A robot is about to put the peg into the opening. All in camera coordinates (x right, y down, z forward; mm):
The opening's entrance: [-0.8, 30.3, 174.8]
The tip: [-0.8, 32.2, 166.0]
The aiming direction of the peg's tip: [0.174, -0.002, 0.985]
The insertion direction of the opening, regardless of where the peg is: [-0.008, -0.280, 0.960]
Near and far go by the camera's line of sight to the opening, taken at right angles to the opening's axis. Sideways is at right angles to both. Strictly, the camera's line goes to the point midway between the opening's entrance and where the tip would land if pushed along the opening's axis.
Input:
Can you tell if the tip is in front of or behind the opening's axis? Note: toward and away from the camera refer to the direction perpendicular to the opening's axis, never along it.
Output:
in front

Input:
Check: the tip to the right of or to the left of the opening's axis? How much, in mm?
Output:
0 mm

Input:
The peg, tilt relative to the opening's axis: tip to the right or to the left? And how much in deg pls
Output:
right, 10.4°

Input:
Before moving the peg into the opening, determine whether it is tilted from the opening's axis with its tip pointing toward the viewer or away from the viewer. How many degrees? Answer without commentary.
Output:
away, 16.2°
